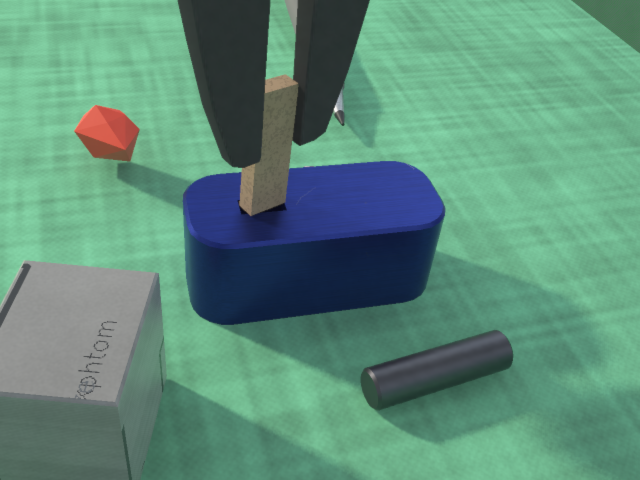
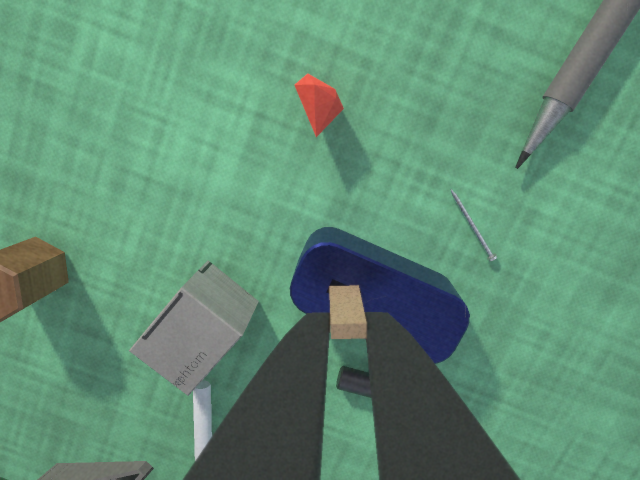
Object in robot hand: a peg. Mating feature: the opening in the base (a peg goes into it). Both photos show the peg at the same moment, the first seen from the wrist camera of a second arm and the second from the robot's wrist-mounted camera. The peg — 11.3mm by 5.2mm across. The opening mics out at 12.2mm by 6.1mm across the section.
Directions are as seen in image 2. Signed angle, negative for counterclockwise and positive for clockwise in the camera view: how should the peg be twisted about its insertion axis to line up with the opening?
25°
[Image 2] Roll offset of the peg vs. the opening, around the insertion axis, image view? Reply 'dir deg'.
ccw 25
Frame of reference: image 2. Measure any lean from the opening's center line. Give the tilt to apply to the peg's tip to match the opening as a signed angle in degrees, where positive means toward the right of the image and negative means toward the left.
+2°
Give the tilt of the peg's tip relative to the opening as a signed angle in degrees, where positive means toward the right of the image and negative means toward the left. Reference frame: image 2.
-2°
